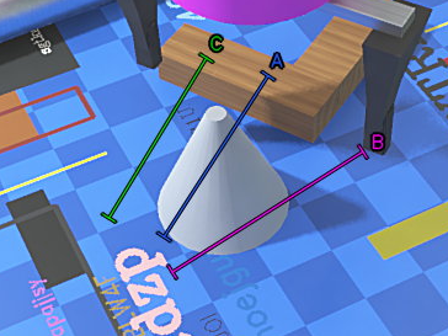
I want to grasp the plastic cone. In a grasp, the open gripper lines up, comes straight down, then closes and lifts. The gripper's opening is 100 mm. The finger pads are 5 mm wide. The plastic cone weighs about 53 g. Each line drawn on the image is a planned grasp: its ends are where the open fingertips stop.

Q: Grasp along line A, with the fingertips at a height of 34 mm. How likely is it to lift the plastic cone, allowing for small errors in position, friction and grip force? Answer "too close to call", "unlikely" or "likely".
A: likely
